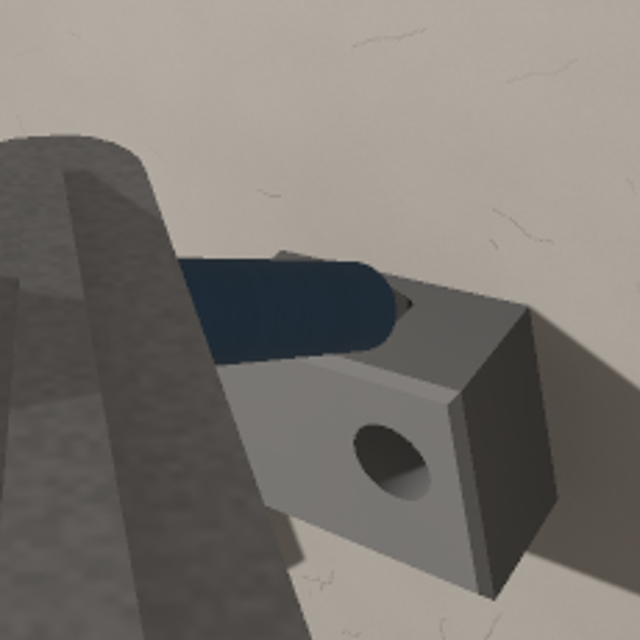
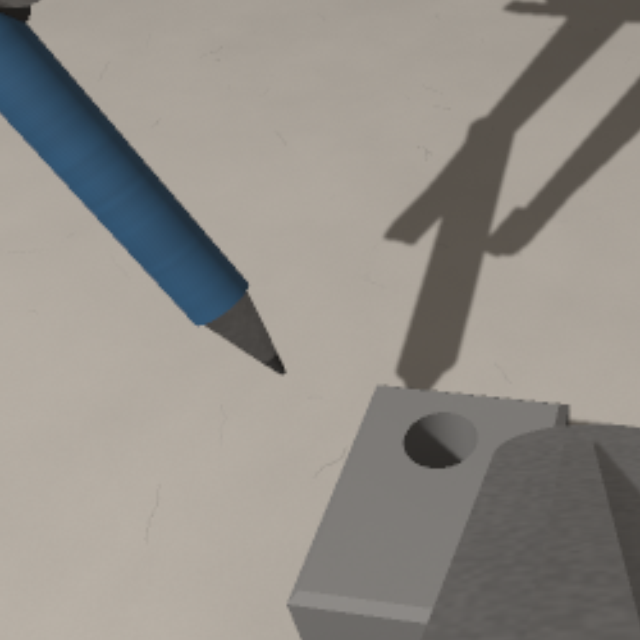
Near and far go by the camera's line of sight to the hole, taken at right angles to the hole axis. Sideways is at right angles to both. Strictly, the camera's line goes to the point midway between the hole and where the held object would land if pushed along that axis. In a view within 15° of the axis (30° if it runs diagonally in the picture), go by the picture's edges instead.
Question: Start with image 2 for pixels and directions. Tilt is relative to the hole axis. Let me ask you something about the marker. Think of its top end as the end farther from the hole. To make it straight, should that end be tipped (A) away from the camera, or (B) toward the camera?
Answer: B
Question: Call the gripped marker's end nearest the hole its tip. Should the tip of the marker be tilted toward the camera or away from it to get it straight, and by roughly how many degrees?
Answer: Away from the camera, 17°
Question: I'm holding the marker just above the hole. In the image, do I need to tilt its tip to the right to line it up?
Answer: No
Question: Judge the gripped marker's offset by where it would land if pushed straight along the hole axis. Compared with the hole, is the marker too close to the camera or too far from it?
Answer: Too far
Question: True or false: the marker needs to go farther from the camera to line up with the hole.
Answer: False
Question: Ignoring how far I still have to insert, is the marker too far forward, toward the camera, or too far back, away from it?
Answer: It's too far back.
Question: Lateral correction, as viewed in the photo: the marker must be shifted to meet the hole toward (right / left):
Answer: Right
